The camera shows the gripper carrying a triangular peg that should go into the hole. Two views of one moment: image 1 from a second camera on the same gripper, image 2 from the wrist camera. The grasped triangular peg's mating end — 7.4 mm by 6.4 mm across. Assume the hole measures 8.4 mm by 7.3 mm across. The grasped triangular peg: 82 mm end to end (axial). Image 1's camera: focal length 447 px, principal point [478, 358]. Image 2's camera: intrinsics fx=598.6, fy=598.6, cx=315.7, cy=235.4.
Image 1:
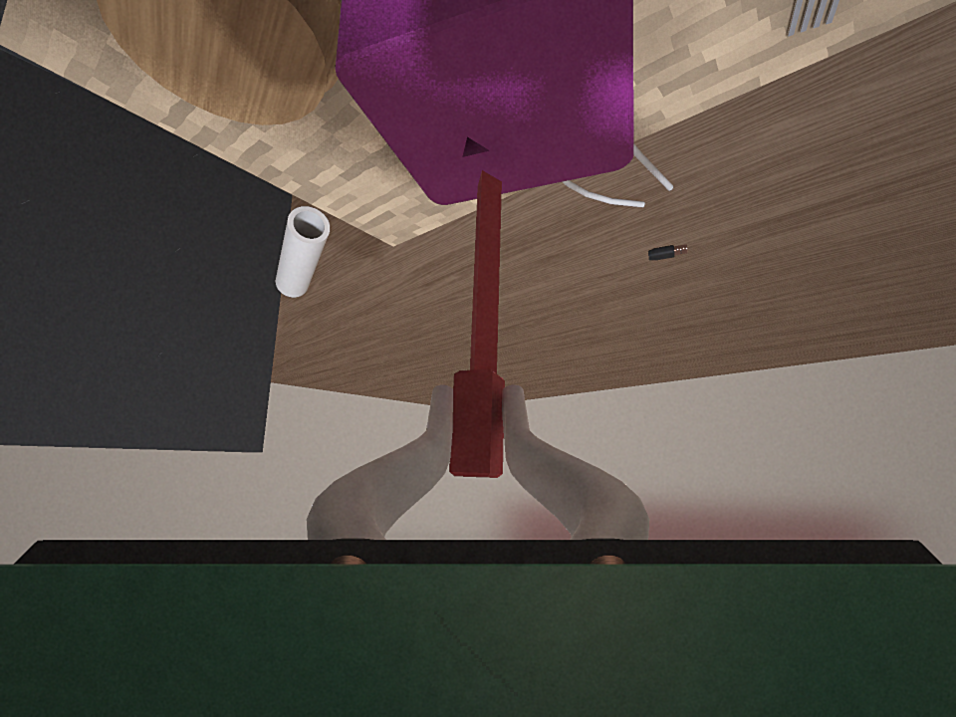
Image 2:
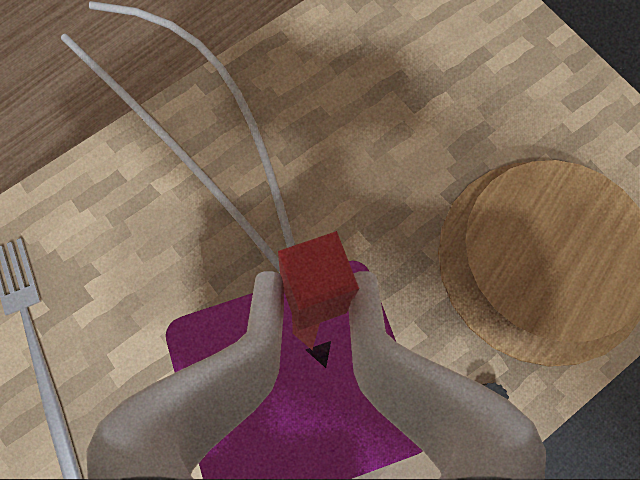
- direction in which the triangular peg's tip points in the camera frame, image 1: [0.04, -0.97, 0.25]
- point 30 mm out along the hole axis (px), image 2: [321, 339]
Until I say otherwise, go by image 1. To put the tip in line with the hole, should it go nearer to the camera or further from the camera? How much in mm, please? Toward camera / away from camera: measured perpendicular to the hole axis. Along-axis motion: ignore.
4.0 mm nearer
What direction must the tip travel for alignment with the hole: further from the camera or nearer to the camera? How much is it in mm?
4.0 mm nearer
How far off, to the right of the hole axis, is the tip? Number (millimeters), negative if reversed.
3.9
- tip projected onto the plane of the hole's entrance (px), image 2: [307, 339]
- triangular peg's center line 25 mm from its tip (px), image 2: [309, 323]
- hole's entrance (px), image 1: [473, 148]
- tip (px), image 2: [307, 336]
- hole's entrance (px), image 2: [320, 352]
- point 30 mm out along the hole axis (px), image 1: [472, 245]
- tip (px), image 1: [487, 179]
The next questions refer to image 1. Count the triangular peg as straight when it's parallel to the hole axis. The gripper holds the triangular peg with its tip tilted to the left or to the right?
The tip is tilted to the right.
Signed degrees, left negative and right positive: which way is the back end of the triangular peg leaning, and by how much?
-2°
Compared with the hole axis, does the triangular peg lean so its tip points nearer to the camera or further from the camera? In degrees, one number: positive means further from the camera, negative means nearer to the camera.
1
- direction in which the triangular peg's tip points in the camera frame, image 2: [-0.04, 0.29, 0.96]
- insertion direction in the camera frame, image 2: [0.00, 0.30, 0.95]
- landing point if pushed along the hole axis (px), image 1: [487, 158]
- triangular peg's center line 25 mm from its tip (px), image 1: [484, 258]
